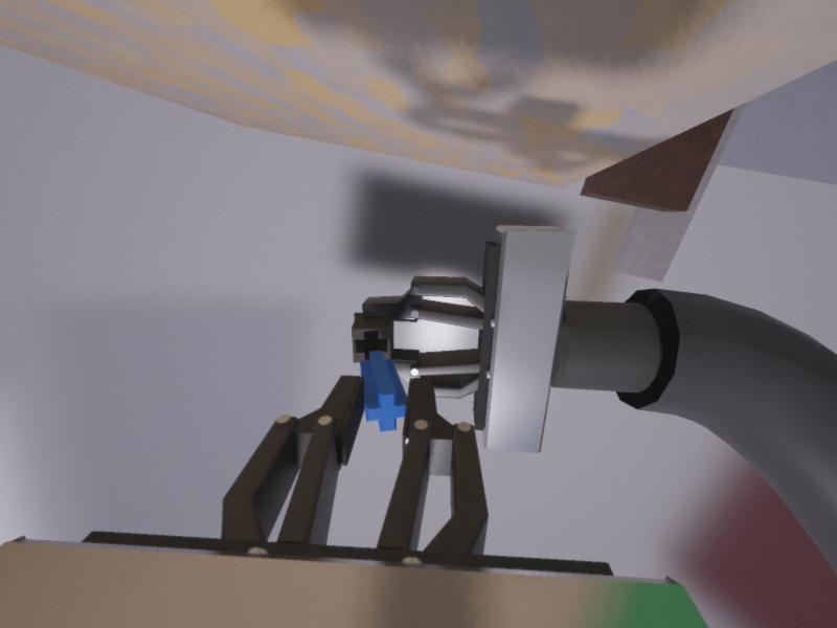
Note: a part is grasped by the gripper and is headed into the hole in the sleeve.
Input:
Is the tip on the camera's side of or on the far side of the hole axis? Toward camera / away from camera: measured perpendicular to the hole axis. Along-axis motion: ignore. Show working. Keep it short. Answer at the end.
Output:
Tip at (376, 365), hole at (371, 346)
Gap along the axis ≈ 17.0 mm
Pushed straight in, it lands at (378, 352)
Its miss has a component of 5.2 px away from the camera
Scale that way ≈ 1.47 px/mm
Offset = 5.2 / 1.47 = 3.5 mm
Final answer: far side
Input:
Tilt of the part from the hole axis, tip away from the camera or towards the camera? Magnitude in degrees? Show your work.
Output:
Tip at (376, 365)
50 mm back along its center line: (386, 407)
If it were straight, that would be at (367, 420)
The difference has a component of 15.0 px towards the camera
At about 2.0 px/mm, that's 15.0 / 2.0 = 7.5 mm
Its tail end leans asin(7.5 / 50) = 9° that way, so its tip points away from the camera
Final answer: 9° away
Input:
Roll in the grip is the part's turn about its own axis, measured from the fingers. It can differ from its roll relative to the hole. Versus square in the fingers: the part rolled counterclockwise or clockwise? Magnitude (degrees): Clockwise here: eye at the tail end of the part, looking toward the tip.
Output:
1° counterclockwise
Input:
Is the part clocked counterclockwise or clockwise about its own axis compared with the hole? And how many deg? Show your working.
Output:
Across its tip, its midline runs from (361, 366) to (390, 364)
Matched to the hole, that would run from (361, 366) to (390, 364)
So it's rolled about 0°
Final answer: 0°
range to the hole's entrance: 20.4 cm
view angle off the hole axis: 25°
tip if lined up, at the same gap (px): (368, 358)
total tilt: 12°
